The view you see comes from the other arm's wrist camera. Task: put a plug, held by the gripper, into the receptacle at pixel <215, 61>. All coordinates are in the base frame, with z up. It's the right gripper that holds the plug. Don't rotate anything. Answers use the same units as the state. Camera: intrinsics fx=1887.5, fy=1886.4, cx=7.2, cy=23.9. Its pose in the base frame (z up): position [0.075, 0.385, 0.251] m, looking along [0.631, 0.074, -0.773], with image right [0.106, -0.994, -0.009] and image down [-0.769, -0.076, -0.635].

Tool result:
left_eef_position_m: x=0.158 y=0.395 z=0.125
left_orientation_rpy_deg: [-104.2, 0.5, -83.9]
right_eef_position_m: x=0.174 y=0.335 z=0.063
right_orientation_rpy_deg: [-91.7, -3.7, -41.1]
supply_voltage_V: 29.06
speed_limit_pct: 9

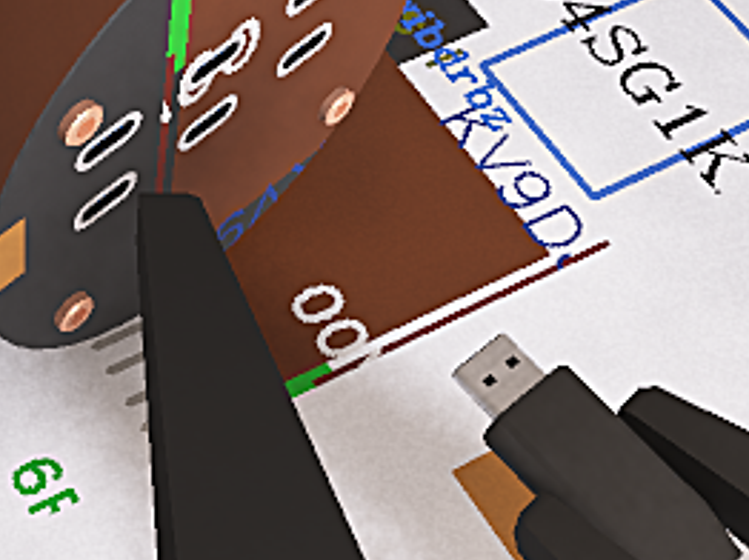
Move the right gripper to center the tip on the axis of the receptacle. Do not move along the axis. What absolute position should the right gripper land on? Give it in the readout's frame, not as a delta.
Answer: x=0.183 y=0.327 z=0.057

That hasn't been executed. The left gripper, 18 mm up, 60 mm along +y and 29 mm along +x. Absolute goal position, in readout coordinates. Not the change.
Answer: x=0.187 y=0.455 z=0.143
